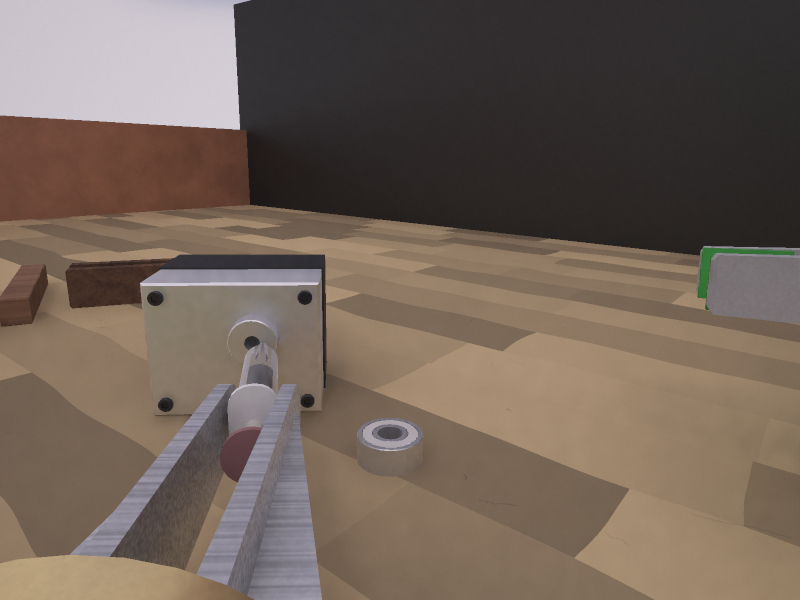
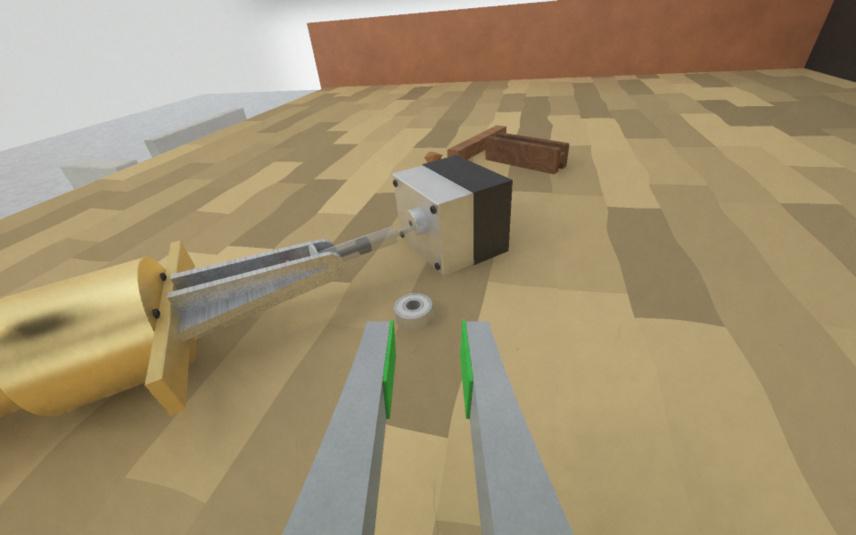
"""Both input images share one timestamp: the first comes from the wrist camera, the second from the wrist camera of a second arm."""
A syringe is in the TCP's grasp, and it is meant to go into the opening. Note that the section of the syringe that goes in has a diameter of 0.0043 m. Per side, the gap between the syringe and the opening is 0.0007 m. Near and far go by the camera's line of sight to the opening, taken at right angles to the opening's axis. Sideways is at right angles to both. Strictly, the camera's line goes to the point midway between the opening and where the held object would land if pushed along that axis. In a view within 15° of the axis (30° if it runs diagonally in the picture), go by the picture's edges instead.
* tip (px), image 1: (262, 347)
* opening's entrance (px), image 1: (252, 343)
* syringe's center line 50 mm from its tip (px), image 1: (257, 399)
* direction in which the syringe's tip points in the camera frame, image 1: [-0.21, -0.21, 0.95]
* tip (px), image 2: (413, 227)
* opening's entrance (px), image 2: (410, 223)
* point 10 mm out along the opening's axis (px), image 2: (397, 228)
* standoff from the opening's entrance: 0.3 mm
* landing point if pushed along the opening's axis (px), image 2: (413, 227)
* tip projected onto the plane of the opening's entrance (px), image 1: (262, 346)
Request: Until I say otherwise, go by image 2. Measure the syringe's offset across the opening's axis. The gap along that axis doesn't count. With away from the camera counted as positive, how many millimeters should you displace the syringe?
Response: 2.6 mm
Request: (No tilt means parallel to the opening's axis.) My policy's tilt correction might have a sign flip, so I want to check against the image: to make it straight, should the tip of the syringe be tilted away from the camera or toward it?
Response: The tip should be tilted toward the camera.
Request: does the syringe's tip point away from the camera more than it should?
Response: yes
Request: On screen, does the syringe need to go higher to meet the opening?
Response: Yes
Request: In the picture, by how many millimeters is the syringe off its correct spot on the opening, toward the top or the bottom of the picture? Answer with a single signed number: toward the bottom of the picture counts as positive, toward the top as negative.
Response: +3.1 mm
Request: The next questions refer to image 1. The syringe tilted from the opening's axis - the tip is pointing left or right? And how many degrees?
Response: left, 4 degrees
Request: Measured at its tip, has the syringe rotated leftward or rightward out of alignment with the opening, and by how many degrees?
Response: Leftward, 4°
